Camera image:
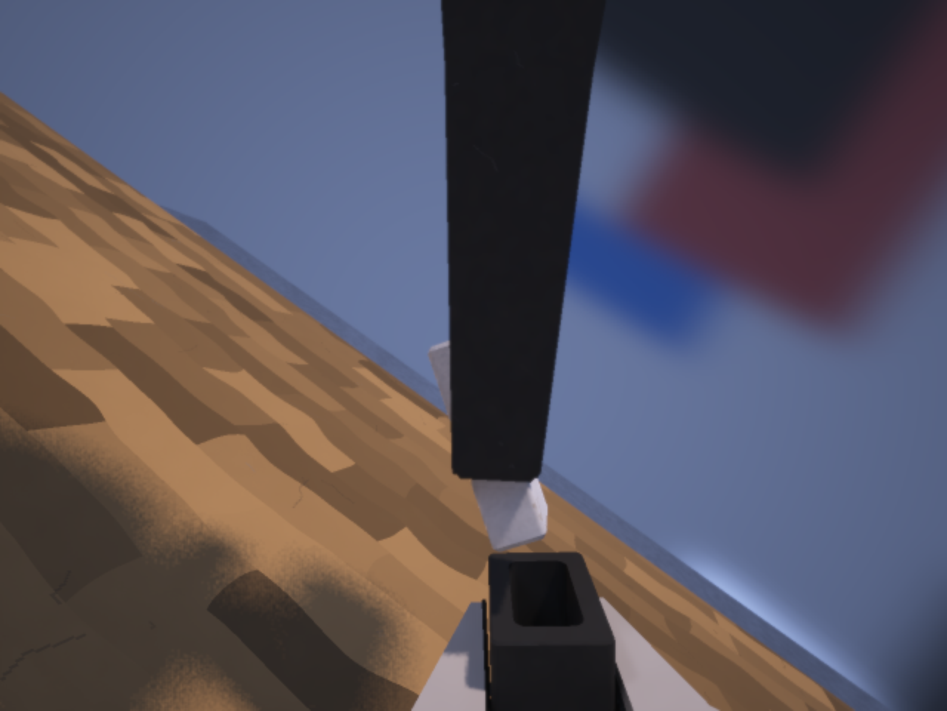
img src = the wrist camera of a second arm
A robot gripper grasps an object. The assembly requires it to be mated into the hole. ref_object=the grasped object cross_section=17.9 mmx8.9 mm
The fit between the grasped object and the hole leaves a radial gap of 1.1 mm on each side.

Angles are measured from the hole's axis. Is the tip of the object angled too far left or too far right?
Too far right
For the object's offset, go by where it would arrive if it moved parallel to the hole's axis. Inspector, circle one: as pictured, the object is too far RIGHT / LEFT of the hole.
Left
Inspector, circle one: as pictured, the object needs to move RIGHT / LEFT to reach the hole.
Right
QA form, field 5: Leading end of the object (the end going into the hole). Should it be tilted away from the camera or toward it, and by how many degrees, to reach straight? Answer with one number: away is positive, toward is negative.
9.4°
